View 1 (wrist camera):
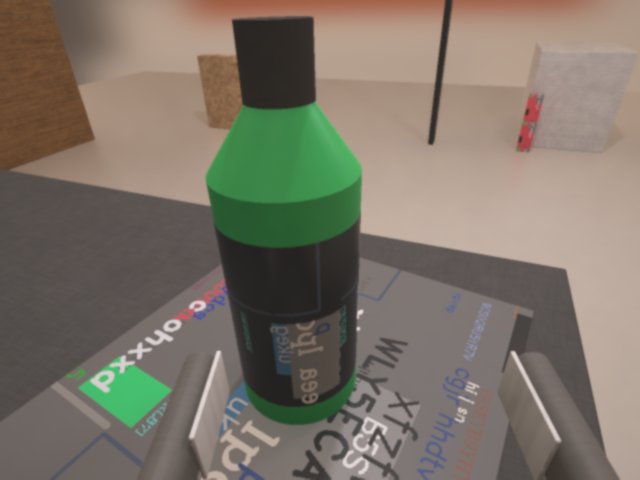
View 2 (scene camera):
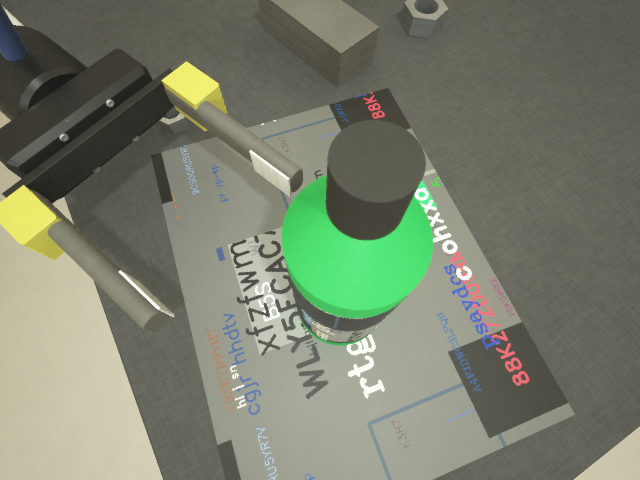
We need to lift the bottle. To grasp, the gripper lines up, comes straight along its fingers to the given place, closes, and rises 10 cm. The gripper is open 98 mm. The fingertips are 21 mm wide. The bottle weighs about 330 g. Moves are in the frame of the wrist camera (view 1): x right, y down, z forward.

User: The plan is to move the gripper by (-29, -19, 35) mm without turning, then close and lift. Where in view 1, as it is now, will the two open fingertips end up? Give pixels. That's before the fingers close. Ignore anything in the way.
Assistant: (179, 302) and (400, 301)

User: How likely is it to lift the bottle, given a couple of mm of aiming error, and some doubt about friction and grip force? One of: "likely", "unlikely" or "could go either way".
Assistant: unlikely

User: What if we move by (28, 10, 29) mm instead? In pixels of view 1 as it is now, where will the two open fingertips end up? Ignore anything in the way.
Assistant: (306, 372) and (537, 372)

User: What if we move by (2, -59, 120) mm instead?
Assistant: (272, 222) and (420, 220)

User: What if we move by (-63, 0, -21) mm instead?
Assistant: (2, 395) and (324, 396)

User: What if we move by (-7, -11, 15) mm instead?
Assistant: (217, 331) and (467, 330)

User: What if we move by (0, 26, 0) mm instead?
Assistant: (225, 444) and (503, 447)

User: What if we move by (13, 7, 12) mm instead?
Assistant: (267, 379) and (523, 380)

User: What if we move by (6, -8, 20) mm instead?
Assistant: (251, 335) and (493, 335)
